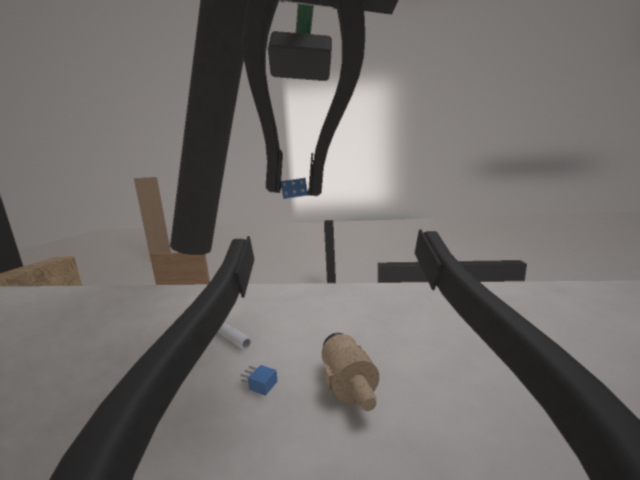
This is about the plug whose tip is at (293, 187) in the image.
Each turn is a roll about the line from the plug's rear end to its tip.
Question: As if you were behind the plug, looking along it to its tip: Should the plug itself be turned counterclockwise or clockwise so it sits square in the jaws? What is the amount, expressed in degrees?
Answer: counterclockwise, 13°
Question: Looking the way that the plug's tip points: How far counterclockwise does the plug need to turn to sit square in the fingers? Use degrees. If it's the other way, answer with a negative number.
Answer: 13
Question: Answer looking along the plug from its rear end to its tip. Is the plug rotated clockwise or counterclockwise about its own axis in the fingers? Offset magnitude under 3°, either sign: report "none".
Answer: clockwise
